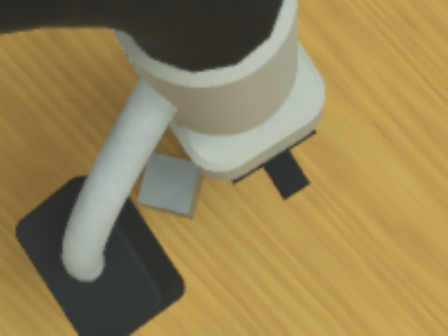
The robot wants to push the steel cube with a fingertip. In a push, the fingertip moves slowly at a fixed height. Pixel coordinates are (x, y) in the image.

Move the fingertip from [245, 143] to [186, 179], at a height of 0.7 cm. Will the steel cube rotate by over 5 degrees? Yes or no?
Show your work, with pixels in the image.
In the image, it goes mostly left.
The center of mass is at [172, 186].
The push's line passes through the center of mass.
Pushing left, through the center of mass, slides it with almost no turn.
Answer: No
